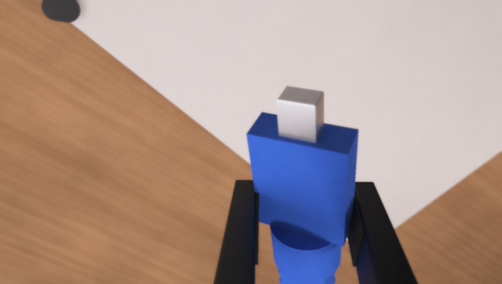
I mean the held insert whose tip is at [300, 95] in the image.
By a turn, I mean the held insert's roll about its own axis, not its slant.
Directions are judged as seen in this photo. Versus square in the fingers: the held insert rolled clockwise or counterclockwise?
Clockwise
